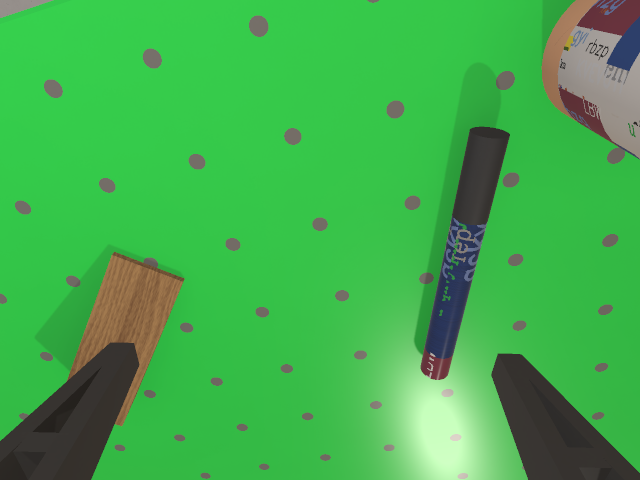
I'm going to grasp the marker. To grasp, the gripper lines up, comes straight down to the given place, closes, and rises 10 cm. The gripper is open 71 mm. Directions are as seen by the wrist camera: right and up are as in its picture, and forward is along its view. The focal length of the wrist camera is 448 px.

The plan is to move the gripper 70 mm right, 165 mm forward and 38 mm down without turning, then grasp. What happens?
It's held firmly, and lifts cleanly.

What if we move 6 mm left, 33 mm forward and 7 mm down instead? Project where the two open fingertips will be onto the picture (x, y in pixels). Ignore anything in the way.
(165, 350) and (425, 357)

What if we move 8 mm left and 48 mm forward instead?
(175, 314) and (408, 320)

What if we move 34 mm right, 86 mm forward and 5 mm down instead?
(312, 311) and (494, 317)

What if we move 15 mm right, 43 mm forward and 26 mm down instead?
(246, 405) and (487, 412)

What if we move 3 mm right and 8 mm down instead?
(149, 396) and (507, 406)

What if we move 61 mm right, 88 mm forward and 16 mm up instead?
(381, 257) and (560, 263)

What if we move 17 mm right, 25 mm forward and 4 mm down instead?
(243, 345) and (522, 353)
